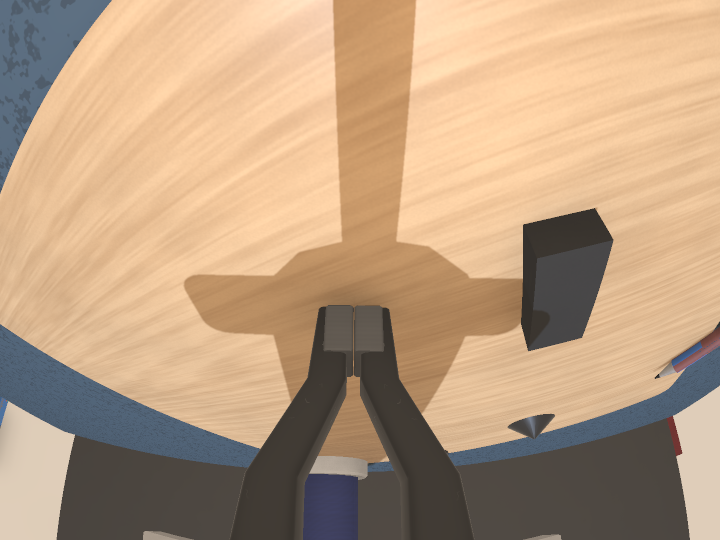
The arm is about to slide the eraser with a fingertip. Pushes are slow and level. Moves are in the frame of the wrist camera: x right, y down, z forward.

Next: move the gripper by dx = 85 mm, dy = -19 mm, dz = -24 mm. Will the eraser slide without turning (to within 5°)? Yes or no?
No
